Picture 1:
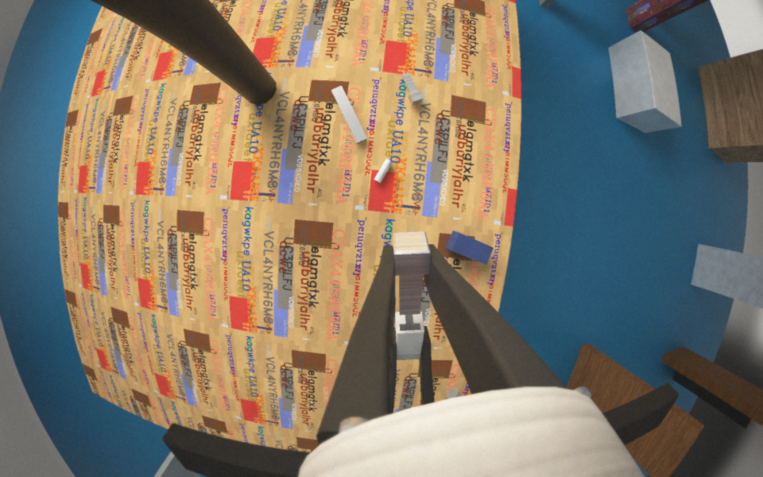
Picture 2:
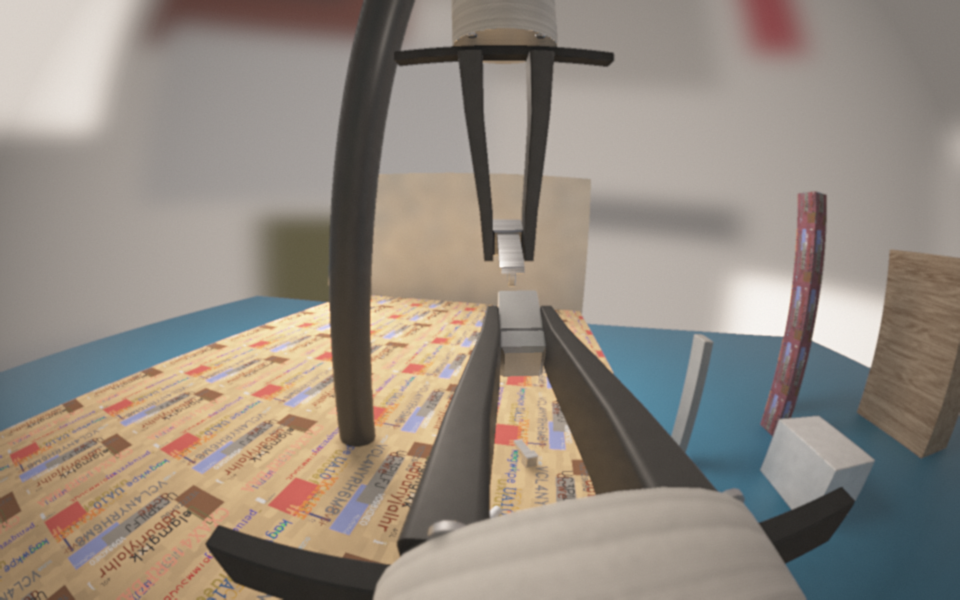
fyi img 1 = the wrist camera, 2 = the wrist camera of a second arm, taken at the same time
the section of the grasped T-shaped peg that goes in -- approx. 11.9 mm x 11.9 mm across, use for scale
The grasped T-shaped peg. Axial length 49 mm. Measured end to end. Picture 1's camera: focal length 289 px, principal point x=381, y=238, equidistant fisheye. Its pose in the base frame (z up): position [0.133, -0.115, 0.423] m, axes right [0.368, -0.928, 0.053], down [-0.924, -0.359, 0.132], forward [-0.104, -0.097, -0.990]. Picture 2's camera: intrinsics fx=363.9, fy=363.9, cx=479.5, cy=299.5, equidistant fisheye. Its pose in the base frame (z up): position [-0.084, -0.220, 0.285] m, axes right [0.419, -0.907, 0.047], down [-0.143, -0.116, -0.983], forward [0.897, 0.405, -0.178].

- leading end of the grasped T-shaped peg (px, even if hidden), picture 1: x=409, y=307
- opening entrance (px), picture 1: x=409, y=322
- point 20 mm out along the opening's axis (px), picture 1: x=410, y=301
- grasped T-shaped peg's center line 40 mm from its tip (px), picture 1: x=410, y=255
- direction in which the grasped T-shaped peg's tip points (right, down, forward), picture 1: [0.05, 0.81, 0.59]
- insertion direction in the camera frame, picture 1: [0.03, 0.81, 0.59]
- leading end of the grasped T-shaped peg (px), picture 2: x=512, y=277
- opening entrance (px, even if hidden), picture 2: x=516, y=305
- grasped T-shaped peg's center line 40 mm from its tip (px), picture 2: x=507, y=238
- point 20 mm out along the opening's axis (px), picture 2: x=514, y=280
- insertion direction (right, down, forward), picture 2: [-0.01, 0.63, -0.78]
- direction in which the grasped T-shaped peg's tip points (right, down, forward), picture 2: [0.00, 0.62, -0.78]
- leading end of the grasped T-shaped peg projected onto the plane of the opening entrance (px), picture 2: x=514, y=300
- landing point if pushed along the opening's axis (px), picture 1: x=408, y=325

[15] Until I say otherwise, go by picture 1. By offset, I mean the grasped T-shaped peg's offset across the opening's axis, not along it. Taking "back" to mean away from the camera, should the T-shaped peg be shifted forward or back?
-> back

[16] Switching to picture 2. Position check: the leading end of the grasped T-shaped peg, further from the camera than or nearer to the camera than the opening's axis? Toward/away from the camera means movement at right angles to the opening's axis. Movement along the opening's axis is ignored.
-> nearer

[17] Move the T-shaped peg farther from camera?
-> Yes

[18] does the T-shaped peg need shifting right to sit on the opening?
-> yes

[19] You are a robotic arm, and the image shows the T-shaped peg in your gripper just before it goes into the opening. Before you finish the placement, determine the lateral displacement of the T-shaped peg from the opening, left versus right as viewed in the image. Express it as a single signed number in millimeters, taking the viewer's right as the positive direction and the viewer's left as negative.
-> -0.8 mm
